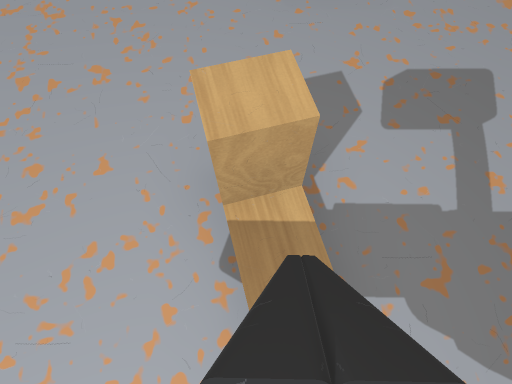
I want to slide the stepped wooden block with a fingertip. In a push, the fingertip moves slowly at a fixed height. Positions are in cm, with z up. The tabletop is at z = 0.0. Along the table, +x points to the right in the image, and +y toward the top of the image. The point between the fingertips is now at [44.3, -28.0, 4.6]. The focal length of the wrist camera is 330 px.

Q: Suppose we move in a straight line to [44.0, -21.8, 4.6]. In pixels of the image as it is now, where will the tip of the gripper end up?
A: [283, 115]

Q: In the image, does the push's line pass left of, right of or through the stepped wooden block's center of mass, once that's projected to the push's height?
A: Right of it

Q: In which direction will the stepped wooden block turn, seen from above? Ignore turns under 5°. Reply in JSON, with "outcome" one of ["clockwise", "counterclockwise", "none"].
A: {"outcome": "counterclockwise"}

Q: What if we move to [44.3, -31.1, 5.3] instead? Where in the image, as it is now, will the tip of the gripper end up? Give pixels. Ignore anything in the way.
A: [311, 374]
